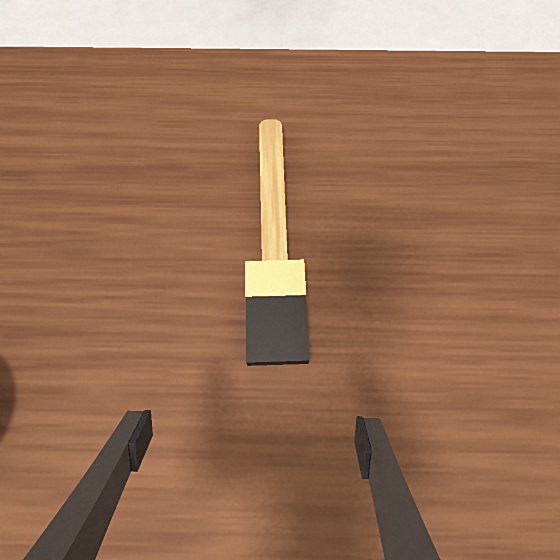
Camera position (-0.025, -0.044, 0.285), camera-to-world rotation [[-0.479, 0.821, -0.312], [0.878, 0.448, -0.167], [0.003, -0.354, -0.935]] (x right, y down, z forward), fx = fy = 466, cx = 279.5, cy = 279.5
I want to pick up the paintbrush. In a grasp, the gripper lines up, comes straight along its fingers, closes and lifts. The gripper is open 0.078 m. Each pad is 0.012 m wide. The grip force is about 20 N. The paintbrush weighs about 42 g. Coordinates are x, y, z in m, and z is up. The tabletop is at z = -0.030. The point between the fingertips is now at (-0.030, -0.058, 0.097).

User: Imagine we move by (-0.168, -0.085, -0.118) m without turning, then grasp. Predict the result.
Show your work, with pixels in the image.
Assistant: Open fingertips: (223, 176) and (325, 179)
Their height above the table: 0.009 m
Way in: clear.
The fingers overlap it by 0.009 m from their tips.
Width at the pads: 0.018 m
Once gripped, the pads press on it head-on.
Weight: about 42 g
Center of mass: (274, 254)
The pads can hold that.
Answer: It's held firmly, and lifts cleanly.
